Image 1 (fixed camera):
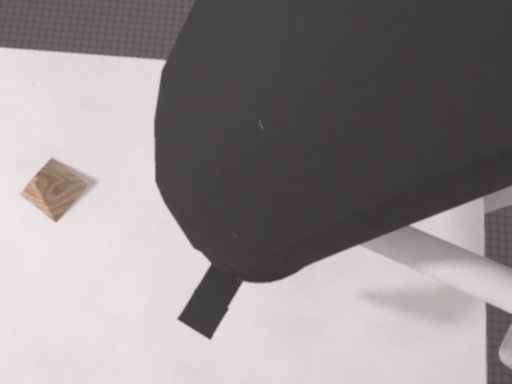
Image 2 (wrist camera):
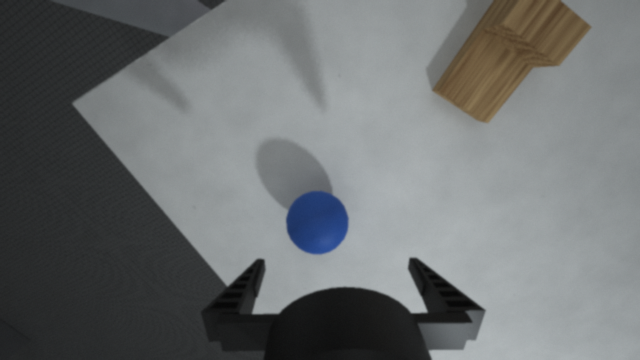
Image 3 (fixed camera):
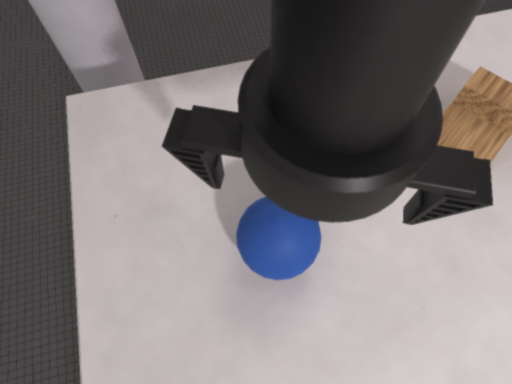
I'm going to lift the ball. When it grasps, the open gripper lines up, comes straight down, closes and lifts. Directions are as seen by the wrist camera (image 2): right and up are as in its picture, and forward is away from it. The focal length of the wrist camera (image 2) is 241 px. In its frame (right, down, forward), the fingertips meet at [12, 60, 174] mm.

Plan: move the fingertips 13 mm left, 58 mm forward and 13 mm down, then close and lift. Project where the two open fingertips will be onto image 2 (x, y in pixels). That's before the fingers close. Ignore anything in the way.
[265, 256] and [372, 255]

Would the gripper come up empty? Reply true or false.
true

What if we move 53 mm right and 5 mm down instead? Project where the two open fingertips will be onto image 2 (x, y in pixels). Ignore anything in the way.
[339, 270] and [482, 269]

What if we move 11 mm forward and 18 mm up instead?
[268, 235] and [402, 234]

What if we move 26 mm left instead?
[228, 264] and [371, 262]

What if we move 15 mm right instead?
[286, 264] and [429, 262]

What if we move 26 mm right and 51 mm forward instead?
[305, 245] and [416, 244]

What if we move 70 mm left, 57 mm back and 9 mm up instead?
[94, 285] and [306, 284]

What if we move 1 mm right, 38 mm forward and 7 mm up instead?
[276, 241] and [393, 240]

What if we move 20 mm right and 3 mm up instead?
[292, 259] and [435, 258]
